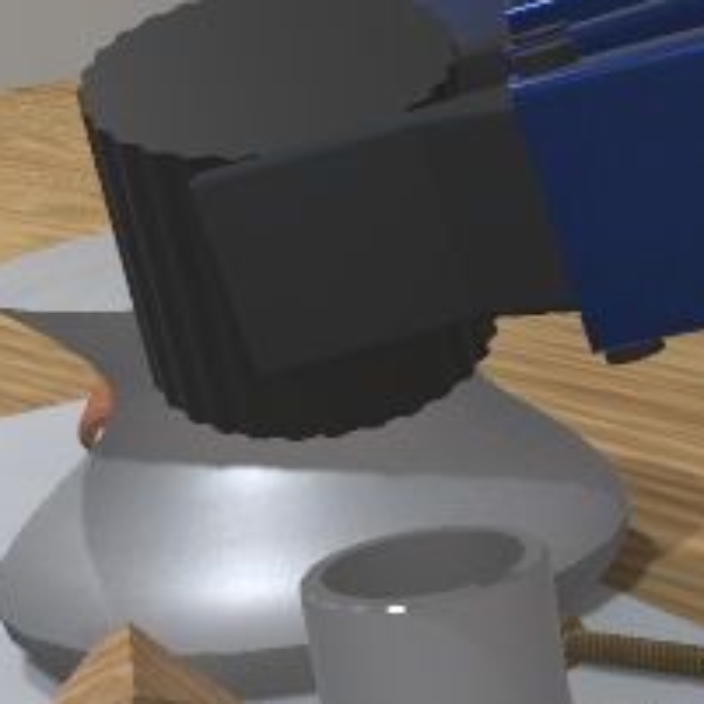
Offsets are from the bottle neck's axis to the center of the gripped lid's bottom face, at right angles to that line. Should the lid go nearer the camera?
No
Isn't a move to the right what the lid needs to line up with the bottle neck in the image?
Yes
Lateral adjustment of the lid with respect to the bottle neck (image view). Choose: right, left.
Right
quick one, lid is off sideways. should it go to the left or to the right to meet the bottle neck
to the right
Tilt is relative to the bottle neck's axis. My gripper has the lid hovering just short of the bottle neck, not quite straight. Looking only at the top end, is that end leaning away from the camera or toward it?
Toward the camera.
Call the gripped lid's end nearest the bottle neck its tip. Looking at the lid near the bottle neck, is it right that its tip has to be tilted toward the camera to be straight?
Yes
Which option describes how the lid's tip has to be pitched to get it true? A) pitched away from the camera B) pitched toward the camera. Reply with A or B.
B
